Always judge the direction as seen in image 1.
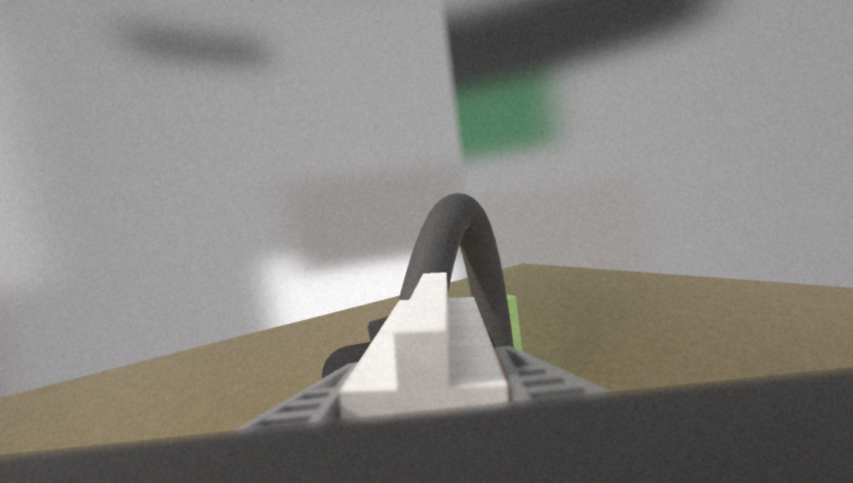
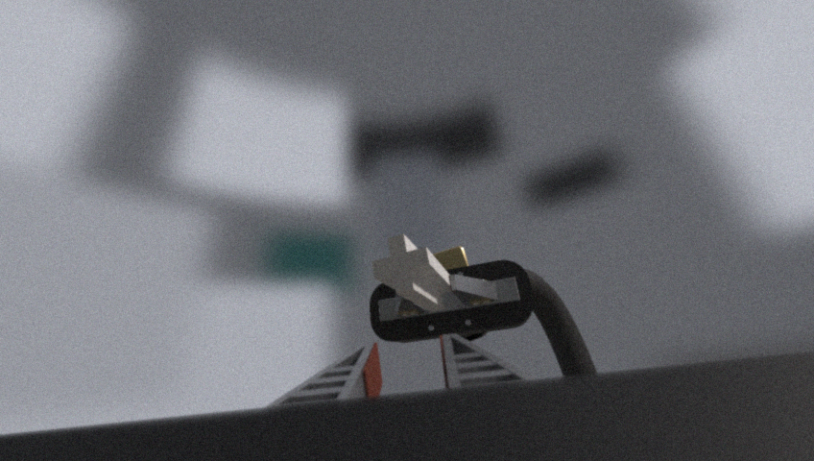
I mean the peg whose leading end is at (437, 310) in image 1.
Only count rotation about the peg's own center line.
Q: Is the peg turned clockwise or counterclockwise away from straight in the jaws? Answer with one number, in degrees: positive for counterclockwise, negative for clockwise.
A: -4

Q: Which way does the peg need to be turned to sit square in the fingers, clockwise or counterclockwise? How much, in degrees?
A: counterclockwise, 4 degrees
